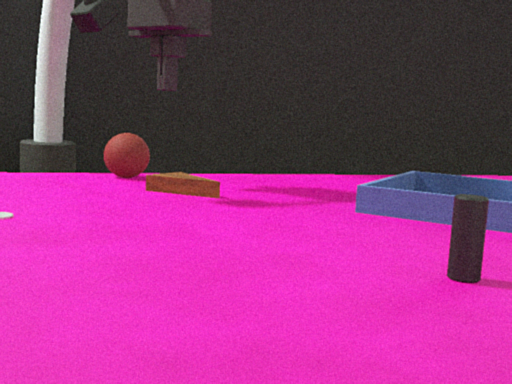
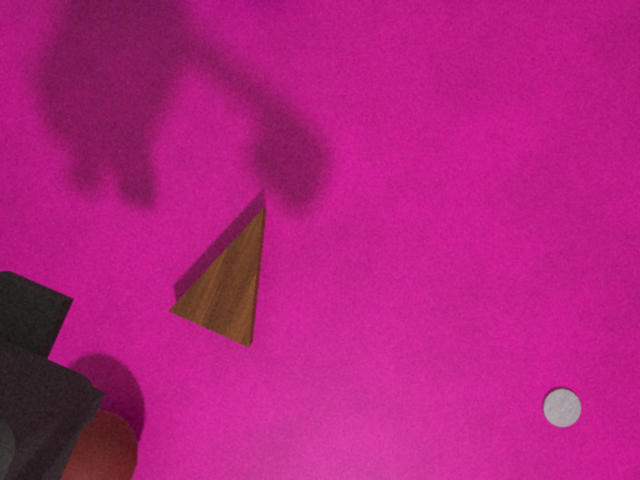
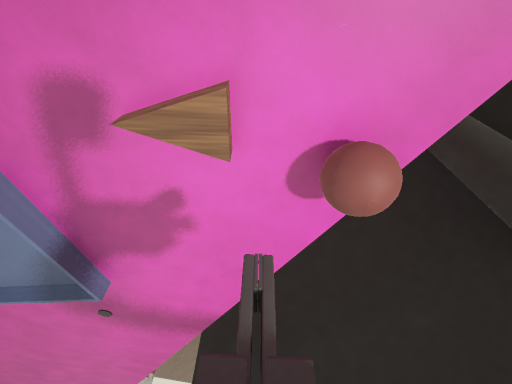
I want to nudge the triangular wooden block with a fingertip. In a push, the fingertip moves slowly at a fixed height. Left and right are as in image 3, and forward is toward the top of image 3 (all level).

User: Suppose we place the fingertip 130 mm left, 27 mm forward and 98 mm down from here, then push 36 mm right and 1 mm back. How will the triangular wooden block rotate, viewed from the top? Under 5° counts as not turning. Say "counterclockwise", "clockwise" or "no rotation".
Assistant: no rotation
